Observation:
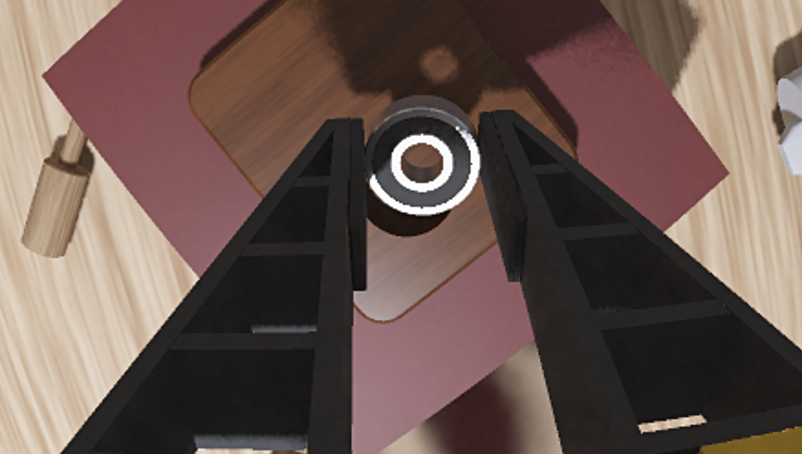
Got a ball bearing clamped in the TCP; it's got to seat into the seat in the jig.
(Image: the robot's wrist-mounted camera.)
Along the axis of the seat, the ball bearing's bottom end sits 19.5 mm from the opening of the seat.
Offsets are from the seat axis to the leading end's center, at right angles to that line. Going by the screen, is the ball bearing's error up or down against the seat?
The error is up on the screen.

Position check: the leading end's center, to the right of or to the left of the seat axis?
Right

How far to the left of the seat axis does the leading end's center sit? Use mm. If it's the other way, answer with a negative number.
-3

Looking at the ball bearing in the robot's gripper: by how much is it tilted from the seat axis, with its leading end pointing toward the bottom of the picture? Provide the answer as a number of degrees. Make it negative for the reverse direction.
-16
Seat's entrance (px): [406, 188]
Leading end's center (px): [423, 148]
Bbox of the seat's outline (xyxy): [357, 139, 456, 236]
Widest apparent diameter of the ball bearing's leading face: 112 px
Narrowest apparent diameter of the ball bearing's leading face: 103 px
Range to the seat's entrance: 15.5 cm
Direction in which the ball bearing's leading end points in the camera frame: [0.11, -0.30, 0.95]
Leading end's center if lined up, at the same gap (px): [407, 205]
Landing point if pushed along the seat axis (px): [420, 138]
